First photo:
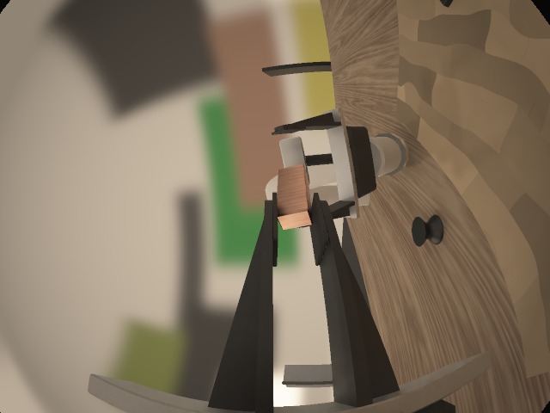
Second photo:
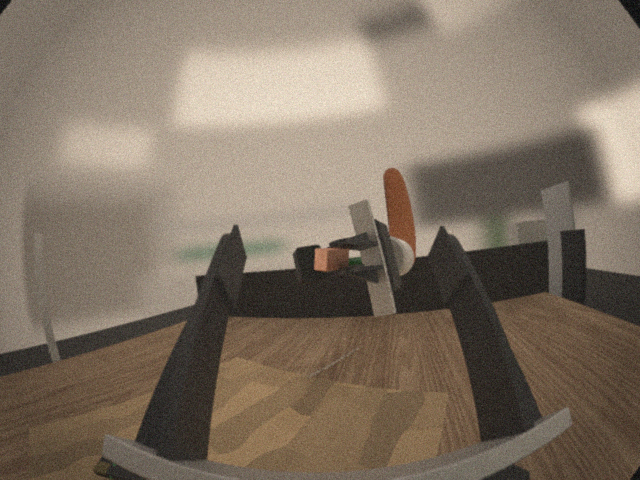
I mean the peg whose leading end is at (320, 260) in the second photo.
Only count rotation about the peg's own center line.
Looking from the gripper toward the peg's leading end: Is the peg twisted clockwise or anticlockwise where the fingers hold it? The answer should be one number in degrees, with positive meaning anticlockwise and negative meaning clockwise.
20
